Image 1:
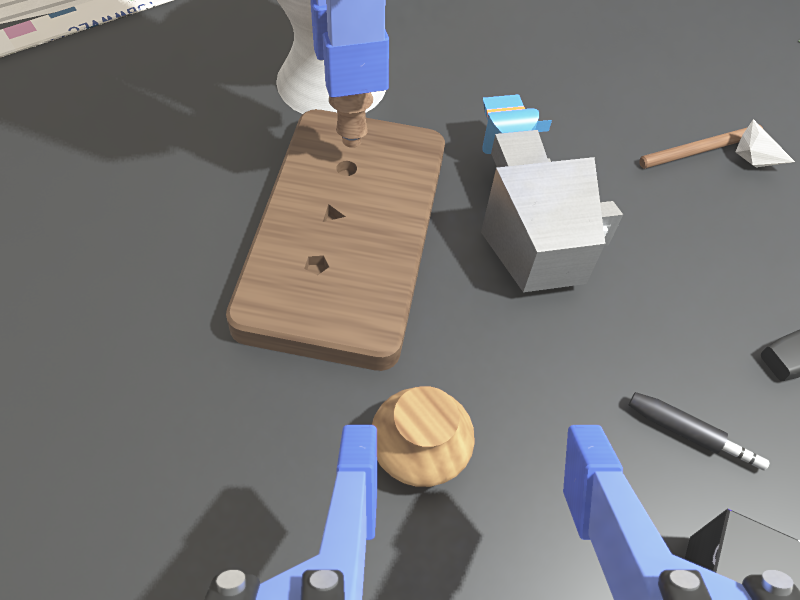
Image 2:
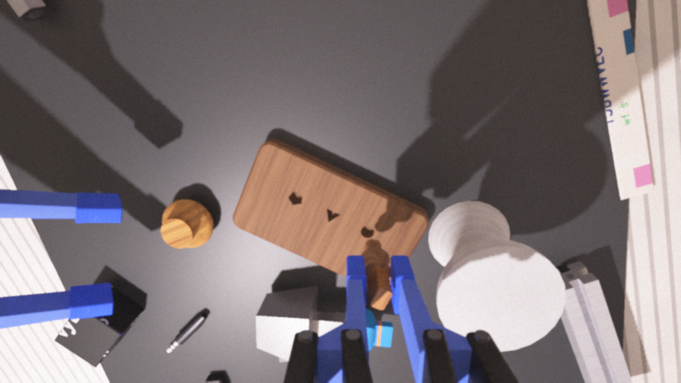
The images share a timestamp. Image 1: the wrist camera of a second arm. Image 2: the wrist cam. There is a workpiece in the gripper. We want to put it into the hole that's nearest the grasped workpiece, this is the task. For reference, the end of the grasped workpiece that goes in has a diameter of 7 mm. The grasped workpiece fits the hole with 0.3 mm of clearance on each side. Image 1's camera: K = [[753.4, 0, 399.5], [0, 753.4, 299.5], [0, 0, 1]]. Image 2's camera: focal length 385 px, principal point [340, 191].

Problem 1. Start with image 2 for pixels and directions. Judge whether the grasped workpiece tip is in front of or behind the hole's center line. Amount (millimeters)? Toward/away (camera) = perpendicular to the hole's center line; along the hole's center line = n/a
behind, 2 mm
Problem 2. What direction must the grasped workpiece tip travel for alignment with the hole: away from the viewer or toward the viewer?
toward
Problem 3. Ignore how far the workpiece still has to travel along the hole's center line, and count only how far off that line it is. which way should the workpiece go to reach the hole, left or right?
left
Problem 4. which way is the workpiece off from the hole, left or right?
right
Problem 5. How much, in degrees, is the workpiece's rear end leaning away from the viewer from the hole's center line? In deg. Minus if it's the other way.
-1
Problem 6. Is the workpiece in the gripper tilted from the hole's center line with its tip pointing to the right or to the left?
left
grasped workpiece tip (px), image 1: [352, 141]
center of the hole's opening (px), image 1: [346, 168]
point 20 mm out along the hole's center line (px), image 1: [346, 127]
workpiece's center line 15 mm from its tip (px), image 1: [351, 106]
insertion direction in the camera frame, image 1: [-0.06, 0.55, 0.83]
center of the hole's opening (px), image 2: [367, 231]
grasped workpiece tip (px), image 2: [371, 244]
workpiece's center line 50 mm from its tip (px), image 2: [381, 298]
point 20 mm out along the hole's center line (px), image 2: [366, 248]
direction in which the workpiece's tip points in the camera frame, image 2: [0.00, -0.32, 0.95]
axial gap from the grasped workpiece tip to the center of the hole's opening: 10 mm
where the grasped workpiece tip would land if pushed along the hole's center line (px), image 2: [372, 236]
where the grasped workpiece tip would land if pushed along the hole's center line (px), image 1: [352, 161]
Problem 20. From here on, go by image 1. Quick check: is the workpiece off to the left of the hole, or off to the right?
It's off to the right.
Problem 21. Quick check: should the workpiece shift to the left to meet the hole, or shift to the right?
It should shift to the left.
